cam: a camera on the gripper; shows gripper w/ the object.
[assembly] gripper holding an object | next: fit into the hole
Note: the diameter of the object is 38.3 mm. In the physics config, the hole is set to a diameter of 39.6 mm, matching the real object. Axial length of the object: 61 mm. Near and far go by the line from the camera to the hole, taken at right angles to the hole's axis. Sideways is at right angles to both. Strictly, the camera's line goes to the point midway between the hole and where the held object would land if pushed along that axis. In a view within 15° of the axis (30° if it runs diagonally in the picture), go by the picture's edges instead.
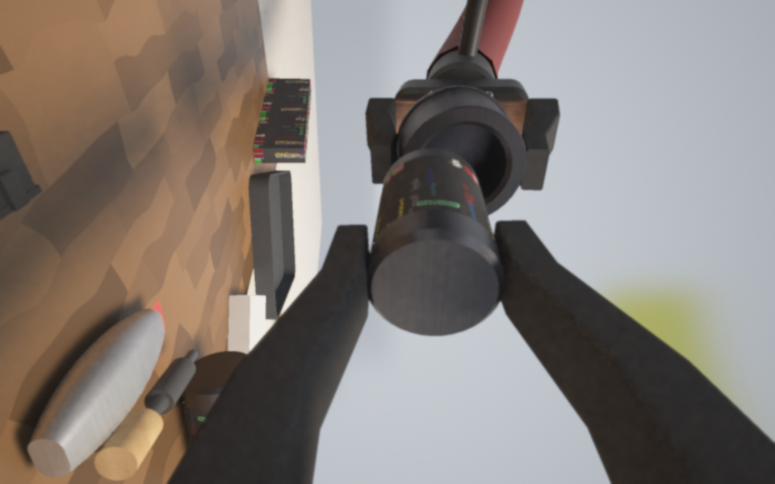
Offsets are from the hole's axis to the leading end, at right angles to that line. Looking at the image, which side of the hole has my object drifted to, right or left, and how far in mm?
Left, 15.7 mm

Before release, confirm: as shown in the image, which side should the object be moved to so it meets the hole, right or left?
Right

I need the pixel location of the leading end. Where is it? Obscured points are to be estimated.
(429, 192)

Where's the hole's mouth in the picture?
(462, 170)

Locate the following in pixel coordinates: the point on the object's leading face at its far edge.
(441, 227)

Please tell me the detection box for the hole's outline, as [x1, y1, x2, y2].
[418, 126, 507, 208]

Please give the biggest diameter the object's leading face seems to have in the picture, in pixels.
86 px

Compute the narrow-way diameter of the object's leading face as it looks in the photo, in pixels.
77 px

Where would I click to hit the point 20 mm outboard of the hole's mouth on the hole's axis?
(470, 189)

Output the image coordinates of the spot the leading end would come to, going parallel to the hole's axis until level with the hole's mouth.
(425, 170)
